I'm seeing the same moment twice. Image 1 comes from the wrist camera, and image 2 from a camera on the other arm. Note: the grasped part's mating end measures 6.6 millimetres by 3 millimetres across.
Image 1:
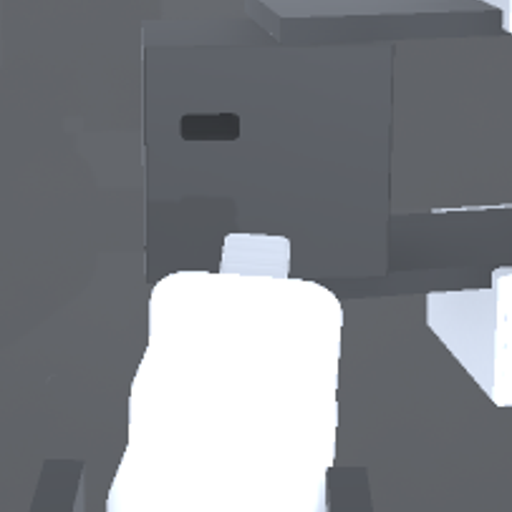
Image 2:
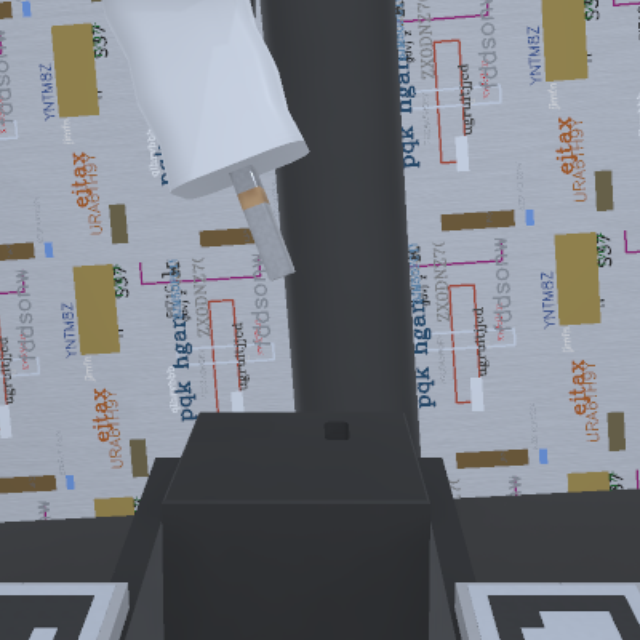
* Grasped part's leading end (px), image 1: [257, 245]
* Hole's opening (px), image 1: [210, 127]
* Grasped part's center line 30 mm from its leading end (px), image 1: [226, 484]
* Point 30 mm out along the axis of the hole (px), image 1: [230, 211]
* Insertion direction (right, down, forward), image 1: [-0.07, -0.21, 0.98]
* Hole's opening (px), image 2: [336, 430]
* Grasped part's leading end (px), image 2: [282, 276]
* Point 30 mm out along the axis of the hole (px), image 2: [337, 200]
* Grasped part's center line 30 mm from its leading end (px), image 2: [198, 54]
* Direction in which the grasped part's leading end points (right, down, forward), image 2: [0.36, 0.93, -0.09]
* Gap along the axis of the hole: 21 mm
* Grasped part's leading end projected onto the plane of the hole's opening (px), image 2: [283, 440]
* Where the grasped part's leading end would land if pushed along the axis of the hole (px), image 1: [240, 183]

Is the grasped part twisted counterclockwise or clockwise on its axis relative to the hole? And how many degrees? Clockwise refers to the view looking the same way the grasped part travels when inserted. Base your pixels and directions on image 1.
Clockwise, 1°

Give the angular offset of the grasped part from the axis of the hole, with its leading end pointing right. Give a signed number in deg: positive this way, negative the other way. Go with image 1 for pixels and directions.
15

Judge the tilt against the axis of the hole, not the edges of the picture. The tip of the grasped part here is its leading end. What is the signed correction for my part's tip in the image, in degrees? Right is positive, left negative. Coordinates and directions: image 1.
-15°

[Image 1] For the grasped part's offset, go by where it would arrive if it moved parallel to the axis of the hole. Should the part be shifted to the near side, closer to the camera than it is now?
Yes

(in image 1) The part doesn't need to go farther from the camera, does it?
No, it doesn't.

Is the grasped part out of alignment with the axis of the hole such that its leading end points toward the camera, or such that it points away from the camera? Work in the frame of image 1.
Toward

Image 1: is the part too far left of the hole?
no

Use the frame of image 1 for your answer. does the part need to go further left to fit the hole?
yes

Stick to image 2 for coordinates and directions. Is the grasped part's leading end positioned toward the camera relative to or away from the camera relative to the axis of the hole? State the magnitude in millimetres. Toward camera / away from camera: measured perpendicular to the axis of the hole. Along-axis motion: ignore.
Toward, 3 mm

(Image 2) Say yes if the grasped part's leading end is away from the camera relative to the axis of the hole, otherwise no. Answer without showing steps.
No

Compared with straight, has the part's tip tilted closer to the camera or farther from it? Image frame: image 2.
Closer to the camera.

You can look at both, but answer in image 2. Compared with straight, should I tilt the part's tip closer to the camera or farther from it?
Farther from the camera.
